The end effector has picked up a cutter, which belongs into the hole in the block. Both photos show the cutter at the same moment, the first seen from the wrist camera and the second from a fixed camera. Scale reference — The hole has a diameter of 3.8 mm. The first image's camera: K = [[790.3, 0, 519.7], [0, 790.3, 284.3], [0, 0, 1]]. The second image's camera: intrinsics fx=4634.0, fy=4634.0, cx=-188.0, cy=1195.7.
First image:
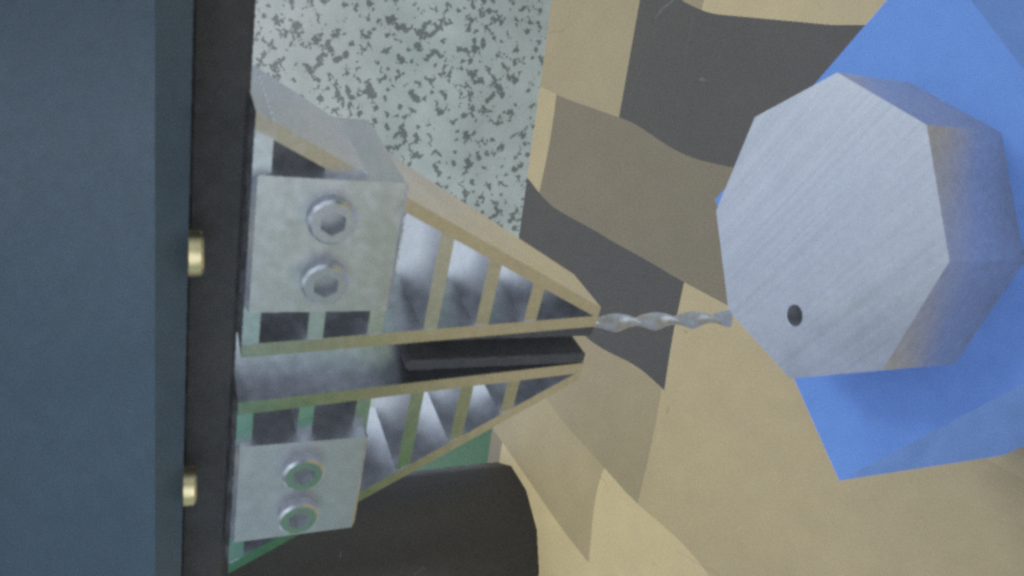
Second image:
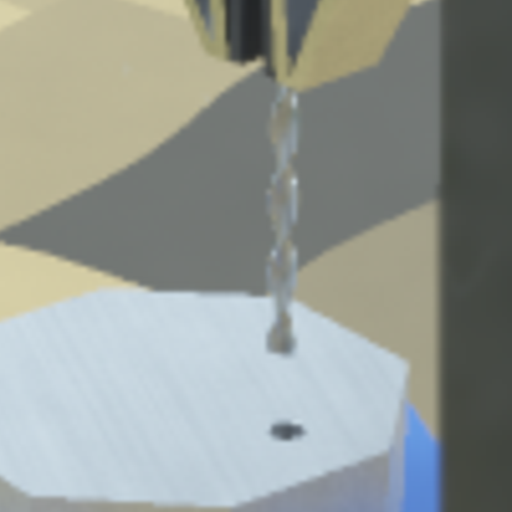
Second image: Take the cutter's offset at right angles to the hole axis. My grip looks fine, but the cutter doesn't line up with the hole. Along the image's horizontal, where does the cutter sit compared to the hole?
To the left of it.
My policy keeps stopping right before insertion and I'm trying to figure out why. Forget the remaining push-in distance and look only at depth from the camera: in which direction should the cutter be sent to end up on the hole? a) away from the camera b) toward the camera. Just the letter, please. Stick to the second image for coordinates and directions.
a
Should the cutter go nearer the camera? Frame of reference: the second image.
No
